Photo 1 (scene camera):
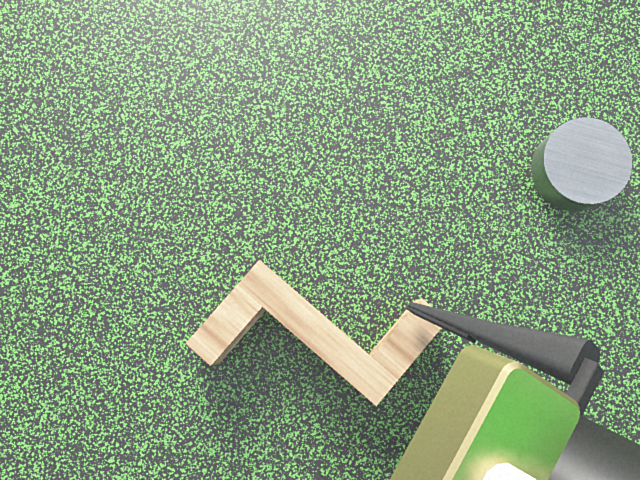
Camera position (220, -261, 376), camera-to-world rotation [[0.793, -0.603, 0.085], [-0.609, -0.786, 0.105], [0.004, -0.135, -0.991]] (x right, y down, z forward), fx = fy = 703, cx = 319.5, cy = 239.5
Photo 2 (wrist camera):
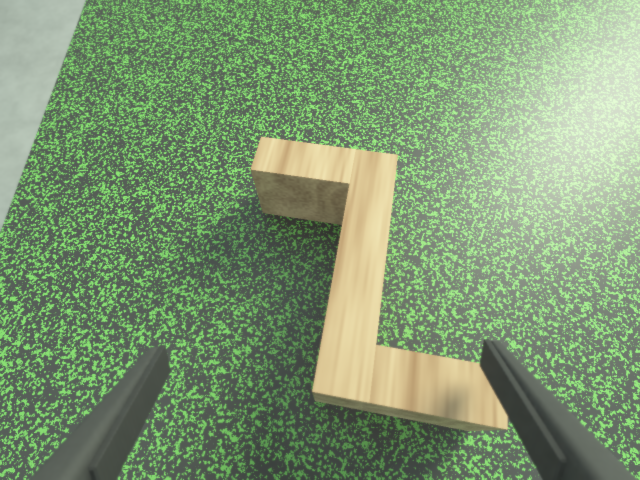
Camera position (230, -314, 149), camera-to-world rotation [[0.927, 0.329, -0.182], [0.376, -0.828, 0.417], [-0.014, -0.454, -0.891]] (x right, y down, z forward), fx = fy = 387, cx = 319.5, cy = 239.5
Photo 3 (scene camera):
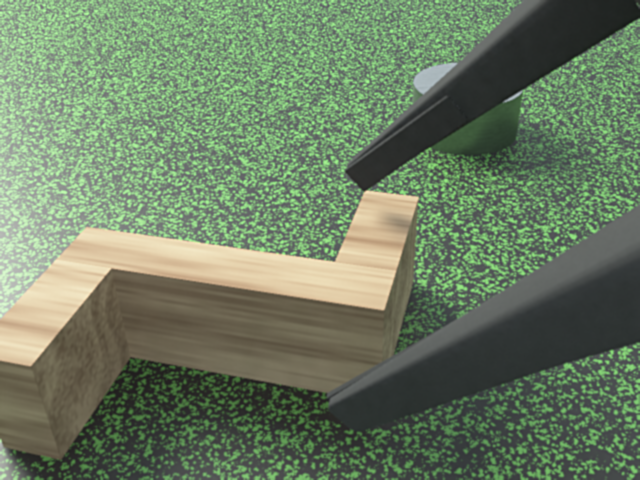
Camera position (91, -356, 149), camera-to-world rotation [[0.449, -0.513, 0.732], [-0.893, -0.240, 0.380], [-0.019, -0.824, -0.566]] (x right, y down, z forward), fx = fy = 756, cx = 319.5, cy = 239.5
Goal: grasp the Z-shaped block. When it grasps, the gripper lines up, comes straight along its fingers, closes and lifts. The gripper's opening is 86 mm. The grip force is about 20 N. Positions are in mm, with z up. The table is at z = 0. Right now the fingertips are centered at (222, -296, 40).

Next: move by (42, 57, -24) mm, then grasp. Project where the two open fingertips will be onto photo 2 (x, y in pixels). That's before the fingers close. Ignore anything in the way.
(371, 267) and (603, 263)

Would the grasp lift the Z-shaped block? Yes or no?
No

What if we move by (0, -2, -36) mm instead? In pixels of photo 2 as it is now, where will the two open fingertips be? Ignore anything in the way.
(202, 379) and (443, 375)

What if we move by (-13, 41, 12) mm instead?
(189, 203) and (478, 197)

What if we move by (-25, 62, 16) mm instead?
(187, 131) and (457, 126)

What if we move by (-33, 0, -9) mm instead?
(89, 322) and (364, 317)
